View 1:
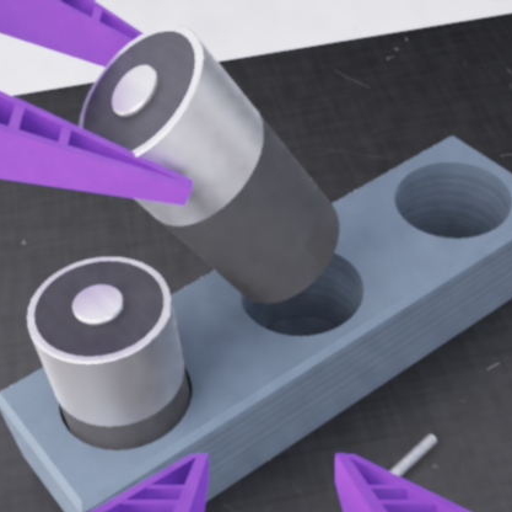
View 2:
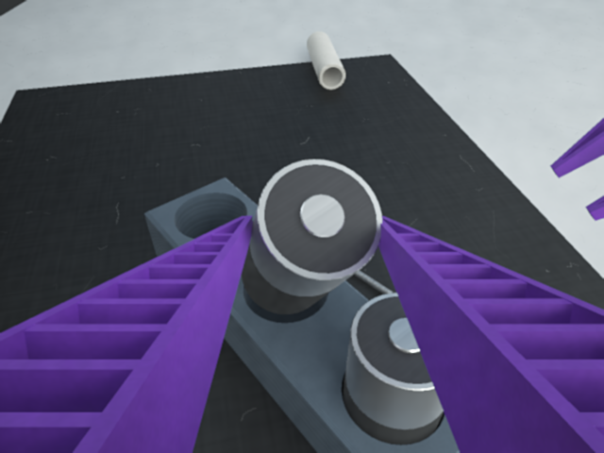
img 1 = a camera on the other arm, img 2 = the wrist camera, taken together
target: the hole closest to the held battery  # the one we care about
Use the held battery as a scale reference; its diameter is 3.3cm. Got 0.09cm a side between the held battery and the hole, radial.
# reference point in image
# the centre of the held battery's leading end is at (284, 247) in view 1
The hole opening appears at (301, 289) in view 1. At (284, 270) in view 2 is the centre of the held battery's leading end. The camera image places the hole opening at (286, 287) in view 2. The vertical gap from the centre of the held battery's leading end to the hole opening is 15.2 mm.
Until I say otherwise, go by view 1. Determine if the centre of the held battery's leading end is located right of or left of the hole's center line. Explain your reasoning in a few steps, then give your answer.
Lower end at (284, 247), hole at (301, 289)
Gap along the axis ≈ 15.2 mm
Pushed straight in, it lands at (285, 289)
Its miss has a component of 15.8 px left
Scale that way ≈ 3.57 px/mm
Offset = 15.8 / 3.57 = 4.4 mm
Final answer: left
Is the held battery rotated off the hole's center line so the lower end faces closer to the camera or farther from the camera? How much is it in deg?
12 deg farther
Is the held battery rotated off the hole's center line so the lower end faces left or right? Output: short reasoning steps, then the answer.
Lower end at (284, 247)
50 mm back along its center line: (169, 127)
If it were straight, that would be at (278, 67)
The difference has a component of 111.0 px left
At about 4.62 px/mm, that's 111.0 / 4.62 = 24.0 mm
Its top leans asin(24.0 / 50) = 29° that way, so its lower end points right
Final answer: right
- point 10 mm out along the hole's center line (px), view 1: (301, 262)
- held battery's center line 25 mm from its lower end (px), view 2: (296, 253)
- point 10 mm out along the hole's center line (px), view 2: (285, 271)
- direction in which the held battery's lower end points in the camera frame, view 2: [-0.19, 0.32, 0.93]
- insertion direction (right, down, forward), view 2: [0.00, 0.74, 0.67]
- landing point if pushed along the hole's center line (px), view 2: (285, 296)
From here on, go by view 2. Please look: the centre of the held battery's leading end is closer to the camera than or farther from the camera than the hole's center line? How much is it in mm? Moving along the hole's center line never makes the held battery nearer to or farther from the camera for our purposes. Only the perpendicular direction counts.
4.4 mm closer
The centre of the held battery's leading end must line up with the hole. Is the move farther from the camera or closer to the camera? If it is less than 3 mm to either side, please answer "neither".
farther
